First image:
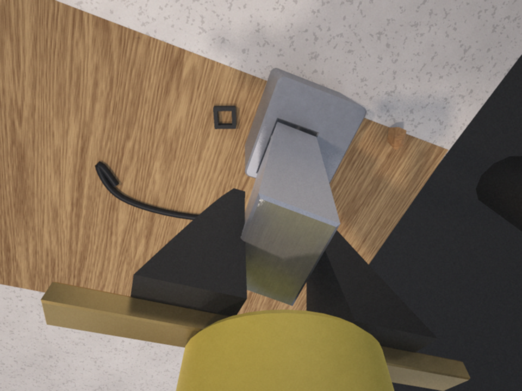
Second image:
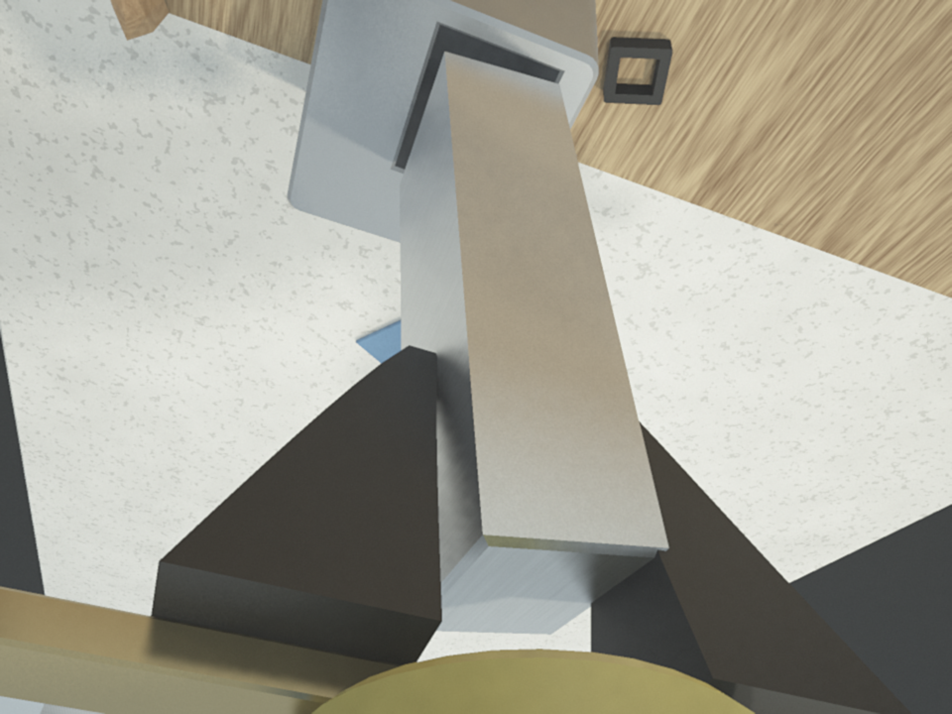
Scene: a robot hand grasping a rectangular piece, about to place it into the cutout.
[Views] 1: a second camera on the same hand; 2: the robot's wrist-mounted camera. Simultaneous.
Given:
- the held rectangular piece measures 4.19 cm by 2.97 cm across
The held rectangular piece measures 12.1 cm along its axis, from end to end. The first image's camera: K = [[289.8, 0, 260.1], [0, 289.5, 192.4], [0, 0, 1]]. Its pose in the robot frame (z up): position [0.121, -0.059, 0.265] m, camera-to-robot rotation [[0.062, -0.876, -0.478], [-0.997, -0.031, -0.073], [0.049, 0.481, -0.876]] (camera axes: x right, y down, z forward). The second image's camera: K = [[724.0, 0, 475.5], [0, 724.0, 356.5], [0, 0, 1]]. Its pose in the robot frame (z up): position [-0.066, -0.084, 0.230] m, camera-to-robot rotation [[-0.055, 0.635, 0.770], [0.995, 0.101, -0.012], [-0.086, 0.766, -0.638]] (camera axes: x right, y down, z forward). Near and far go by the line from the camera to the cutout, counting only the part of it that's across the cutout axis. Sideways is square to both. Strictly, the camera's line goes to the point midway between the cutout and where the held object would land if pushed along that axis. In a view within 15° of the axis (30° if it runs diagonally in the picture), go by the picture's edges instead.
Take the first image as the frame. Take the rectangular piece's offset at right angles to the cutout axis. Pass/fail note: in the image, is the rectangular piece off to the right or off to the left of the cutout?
Off to the left
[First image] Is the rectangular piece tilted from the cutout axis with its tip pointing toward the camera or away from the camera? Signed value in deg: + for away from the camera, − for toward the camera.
7
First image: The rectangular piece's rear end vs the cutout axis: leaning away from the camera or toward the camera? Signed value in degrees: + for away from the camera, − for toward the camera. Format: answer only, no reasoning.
-7
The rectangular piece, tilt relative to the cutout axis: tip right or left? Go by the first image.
Right
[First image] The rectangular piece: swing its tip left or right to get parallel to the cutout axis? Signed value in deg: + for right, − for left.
-7
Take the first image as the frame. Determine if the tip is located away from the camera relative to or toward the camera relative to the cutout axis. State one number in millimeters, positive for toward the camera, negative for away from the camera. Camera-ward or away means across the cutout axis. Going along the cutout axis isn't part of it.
0.8
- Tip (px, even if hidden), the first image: (285, 155)
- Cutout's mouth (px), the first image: (286, 153)
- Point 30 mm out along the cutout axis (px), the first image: (292, 169)
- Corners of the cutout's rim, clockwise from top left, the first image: (277, 119), (317, 133), (294, 183), (257, 172)
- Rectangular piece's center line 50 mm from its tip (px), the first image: (283, 181)
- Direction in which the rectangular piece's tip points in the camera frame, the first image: [0.11, -0.42, 0.90]
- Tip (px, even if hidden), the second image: (474, 135)
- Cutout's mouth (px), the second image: (471, 123)
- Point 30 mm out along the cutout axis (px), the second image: (460, 193)
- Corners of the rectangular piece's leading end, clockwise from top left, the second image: (447, 54), (552, 84), (496, 201), (404, 181)
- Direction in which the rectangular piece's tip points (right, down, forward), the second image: [-0.07, -0.81, 0.59]
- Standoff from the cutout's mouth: 4.9 mm
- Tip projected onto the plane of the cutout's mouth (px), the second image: (476, 125)
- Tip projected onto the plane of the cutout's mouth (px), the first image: (285, 152)
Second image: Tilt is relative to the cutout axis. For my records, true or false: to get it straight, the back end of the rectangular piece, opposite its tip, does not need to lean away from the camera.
True
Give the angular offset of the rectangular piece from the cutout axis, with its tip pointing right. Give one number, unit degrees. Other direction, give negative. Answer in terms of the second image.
-9
